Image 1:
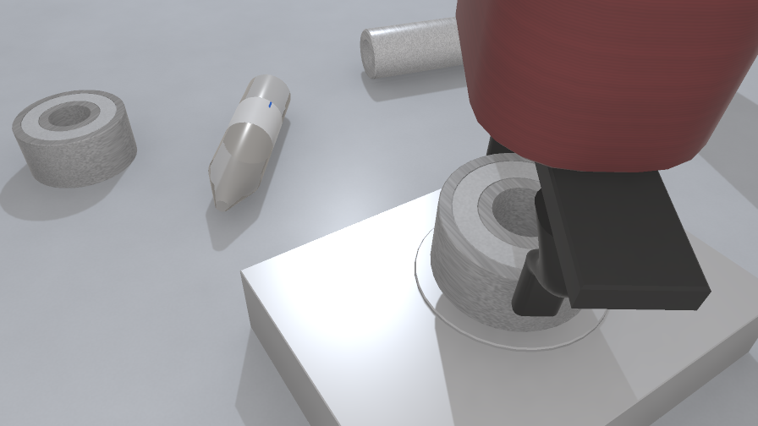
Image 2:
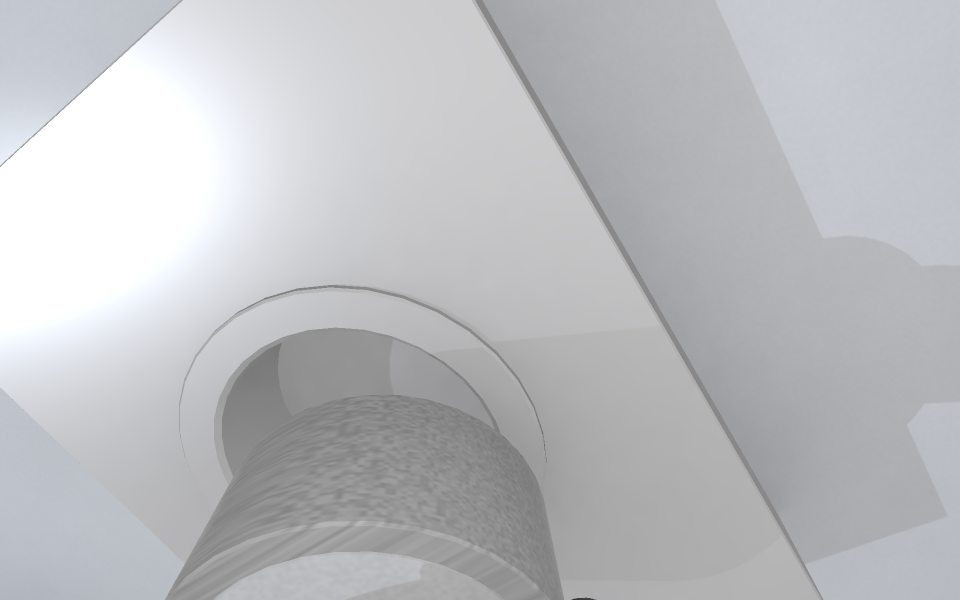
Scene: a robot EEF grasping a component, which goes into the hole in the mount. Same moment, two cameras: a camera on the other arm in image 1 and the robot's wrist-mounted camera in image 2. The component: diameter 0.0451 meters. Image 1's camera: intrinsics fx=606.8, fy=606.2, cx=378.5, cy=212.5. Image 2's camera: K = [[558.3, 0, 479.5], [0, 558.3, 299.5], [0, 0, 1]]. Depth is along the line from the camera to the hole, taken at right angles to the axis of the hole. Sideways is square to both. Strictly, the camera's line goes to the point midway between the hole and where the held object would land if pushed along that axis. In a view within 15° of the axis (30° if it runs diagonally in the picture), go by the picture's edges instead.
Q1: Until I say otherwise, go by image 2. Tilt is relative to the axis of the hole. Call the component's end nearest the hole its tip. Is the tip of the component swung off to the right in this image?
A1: No.
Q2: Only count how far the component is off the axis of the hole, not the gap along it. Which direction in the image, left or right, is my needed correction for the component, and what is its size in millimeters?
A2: Left, 7.9 mm
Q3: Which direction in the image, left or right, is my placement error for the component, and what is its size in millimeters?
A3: Right, 7.9 mm
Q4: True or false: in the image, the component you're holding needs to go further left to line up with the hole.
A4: True
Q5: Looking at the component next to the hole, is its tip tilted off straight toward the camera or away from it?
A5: Its tip is tilted off away from the camera.
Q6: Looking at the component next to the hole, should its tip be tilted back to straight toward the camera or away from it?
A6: Its tip should be tilted back toward the camera.
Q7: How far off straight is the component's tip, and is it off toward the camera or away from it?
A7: 3.6°, away from the camera
